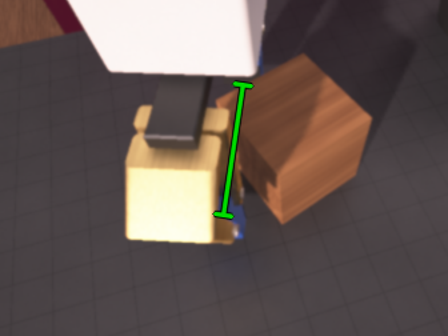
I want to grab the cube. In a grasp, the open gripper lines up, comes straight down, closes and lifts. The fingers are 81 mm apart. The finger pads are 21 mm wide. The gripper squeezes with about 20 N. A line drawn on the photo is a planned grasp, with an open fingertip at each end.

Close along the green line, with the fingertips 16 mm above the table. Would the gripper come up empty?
Yes
